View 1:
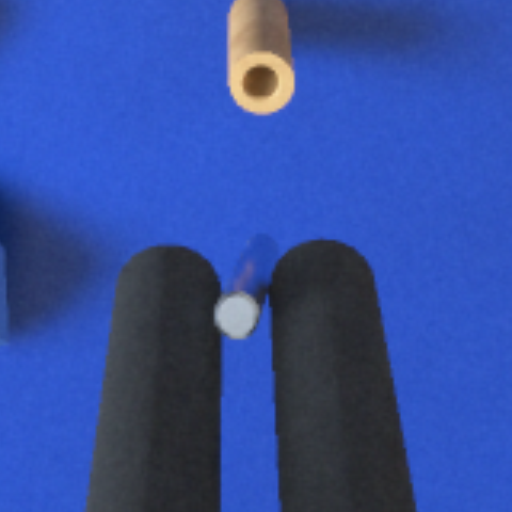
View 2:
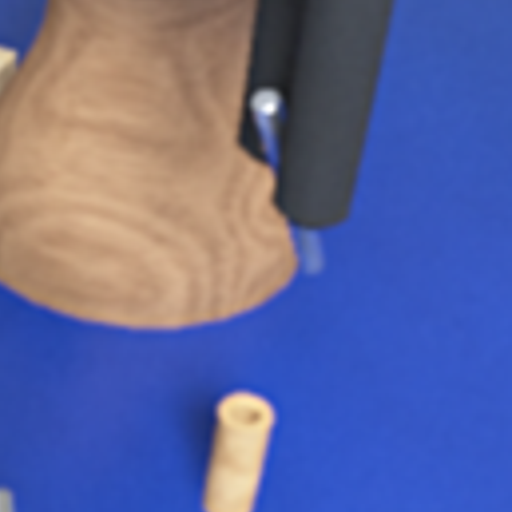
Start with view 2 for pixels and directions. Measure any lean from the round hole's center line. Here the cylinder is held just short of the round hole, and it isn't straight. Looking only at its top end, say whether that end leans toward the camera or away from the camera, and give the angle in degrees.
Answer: Toward the camera, 14°

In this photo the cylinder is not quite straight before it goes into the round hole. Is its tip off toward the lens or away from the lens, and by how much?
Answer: Away from the lens, 14°

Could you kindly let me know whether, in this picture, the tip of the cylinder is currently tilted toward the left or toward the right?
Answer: The tip is tilted toward the right.

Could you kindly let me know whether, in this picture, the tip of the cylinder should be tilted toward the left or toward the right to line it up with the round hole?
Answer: The tip should be tilted toward the left.

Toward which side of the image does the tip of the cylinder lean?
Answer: Right

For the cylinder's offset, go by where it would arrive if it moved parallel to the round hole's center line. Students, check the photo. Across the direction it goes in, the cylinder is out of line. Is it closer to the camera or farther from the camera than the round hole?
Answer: Farther

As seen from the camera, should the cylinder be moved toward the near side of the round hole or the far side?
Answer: near

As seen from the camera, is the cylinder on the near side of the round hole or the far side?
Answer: far

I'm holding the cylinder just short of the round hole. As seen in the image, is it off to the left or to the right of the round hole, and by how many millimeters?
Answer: To the right, 5.9 mm

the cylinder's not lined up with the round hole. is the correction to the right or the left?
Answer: to the left

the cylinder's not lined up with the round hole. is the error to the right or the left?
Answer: to the right
